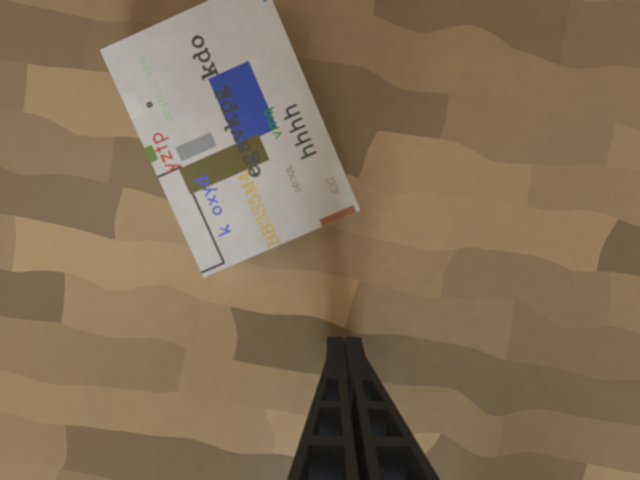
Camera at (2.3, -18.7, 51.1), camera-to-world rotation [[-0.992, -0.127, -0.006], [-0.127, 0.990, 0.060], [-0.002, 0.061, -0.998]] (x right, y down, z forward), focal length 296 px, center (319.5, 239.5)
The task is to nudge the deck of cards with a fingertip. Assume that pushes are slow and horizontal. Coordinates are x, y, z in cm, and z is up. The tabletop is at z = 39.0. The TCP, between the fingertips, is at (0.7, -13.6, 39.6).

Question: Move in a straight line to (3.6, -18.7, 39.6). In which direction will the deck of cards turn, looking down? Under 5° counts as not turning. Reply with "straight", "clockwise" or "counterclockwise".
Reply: straight

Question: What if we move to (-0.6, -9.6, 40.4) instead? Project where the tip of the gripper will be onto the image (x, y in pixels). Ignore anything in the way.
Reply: (366, 469)
